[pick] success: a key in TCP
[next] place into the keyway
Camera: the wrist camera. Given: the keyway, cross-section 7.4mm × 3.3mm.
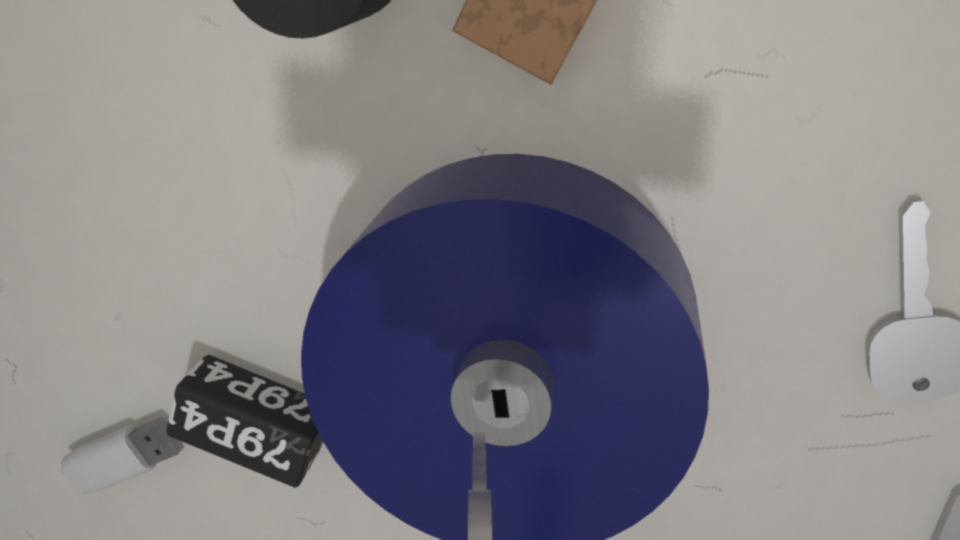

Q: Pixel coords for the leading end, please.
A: [479, 436]

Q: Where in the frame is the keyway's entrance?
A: [500, 403]

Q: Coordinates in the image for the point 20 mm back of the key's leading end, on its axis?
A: [479, 494]

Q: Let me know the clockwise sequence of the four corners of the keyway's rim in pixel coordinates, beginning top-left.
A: [490, 389], [505, 389], [509, 417], [495, 418]

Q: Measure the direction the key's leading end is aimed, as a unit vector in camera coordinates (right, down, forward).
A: [0.00, -0.34, 0.94]

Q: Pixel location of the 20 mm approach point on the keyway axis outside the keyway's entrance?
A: [485, 459]

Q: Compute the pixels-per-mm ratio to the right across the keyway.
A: 4.6

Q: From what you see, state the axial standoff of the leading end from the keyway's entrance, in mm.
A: 12.7

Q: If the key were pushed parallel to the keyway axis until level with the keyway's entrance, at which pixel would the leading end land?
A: [489, 402]

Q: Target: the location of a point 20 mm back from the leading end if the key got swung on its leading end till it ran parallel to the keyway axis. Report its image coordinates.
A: [460, 499]

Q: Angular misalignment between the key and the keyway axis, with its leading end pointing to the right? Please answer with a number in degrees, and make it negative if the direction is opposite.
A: -9

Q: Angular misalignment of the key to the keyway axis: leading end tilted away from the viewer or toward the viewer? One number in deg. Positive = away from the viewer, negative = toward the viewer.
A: 6

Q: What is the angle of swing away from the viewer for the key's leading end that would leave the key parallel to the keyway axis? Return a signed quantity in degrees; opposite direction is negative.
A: -6

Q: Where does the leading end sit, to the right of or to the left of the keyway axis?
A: Left
